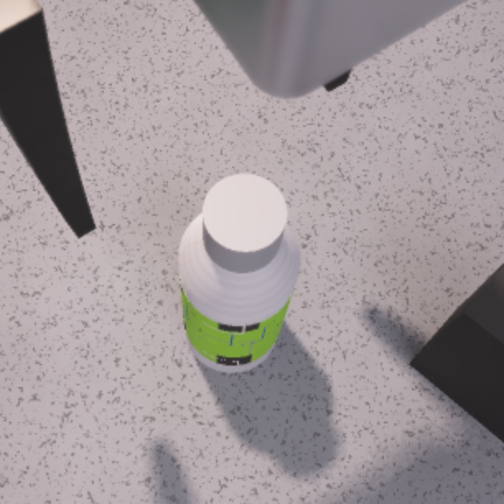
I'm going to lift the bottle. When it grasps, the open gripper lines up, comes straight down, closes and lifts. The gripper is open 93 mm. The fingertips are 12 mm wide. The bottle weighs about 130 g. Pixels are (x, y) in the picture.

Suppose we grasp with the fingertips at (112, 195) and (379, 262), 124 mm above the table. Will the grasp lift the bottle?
Yes.
